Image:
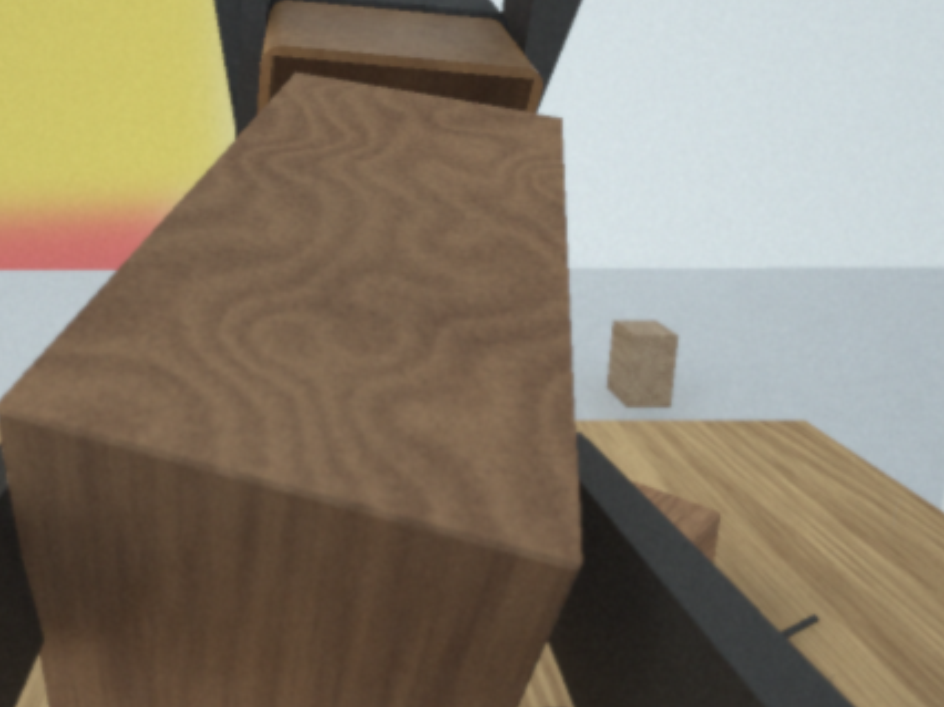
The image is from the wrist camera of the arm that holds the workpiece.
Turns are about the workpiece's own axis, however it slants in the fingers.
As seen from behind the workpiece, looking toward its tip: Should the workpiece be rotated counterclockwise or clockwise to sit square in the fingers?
counterclockwise
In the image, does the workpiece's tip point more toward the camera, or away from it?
away
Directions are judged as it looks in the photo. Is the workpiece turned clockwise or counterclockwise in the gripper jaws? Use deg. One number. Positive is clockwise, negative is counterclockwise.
4
